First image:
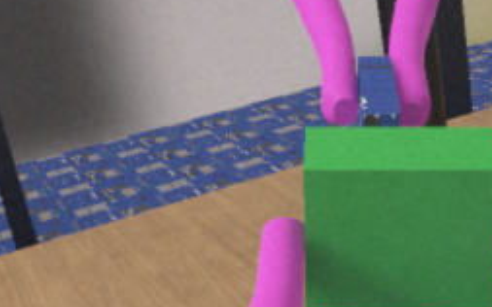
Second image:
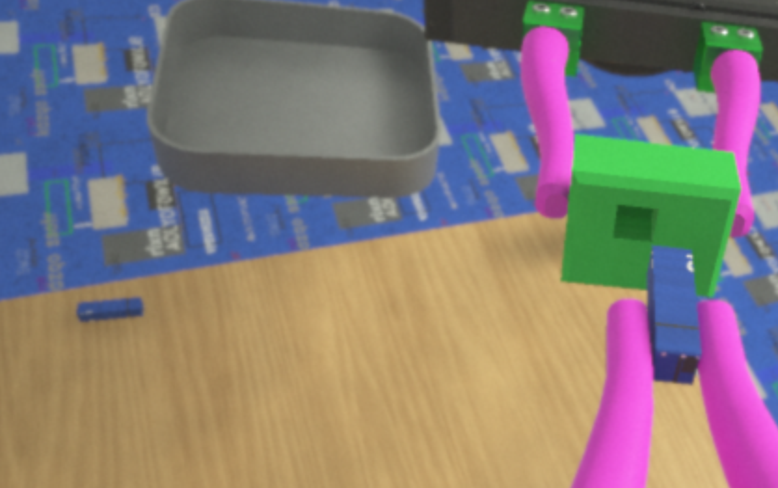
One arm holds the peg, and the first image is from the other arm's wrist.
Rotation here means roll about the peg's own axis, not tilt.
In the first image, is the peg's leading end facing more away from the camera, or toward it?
Toward
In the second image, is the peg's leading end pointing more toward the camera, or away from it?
Away
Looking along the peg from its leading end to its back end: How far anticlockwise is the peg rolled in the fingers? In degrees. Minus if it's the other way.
6
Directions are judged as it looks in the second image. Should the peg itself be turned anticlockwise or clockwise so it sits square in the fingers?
Anticlockwise
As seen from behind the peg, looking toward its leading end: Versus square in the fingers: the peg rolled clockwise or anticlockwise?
Clockwise
